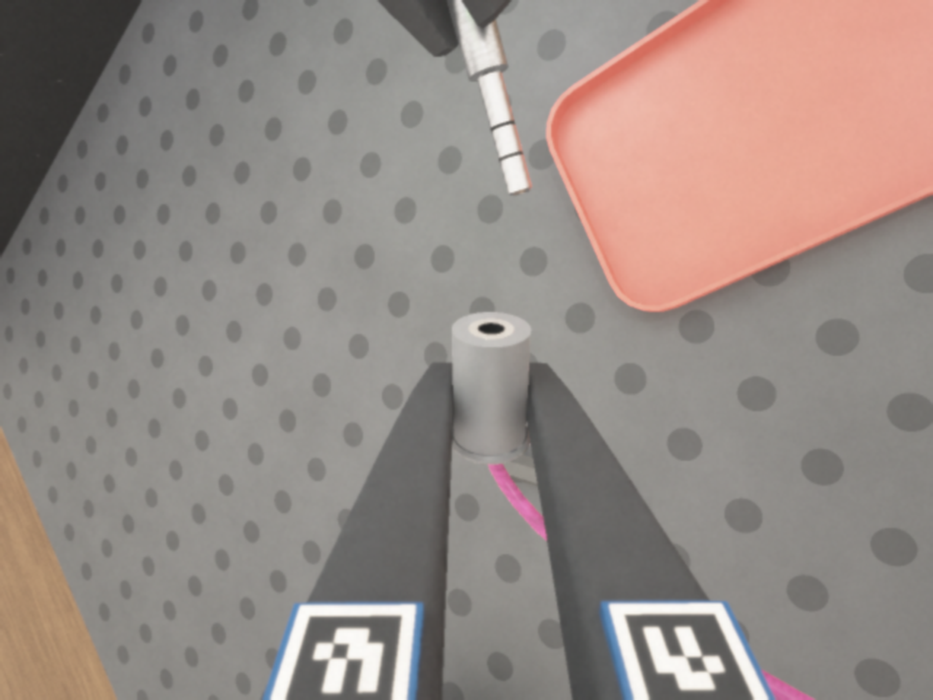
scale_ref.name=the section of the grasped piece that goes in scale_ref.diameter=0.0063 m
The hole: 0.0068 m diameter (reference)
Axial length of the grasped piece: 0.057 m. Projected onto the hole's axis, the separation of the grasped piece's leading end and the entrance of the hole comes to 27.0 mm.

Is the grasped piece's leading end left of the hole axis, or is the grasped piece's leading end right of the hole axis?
Right

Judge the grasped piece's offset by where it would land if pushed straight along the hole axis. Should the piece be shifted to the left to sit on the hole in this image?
Yes

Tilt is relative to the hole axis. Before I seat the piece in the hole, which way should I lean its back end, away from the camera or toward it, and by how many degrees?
Toward the camera, by 16 degrees.

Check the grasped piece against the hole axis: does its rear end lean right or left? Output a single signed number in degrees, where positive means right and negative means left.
-17

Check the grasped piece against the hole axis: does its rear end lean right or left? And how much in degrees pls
Left, 17 degrees

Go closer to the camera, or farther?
Closer.

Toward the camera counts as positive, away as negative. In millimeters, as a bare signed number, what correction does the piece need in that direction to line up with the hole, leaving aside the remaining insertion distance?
24
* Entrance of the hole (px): (491, 328)
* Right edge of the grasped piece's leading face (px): (529, 191)
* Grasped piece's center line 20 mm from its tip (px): (499, 114)
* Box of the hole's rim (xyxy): [477, 322, 505, 334]
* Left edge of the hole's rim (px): (477, 328)
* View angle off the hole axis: 64 degrees
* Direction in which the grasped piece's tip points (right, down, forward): [0.28, 0.94, 0.19]
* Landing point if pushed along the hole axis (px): (516, 291)
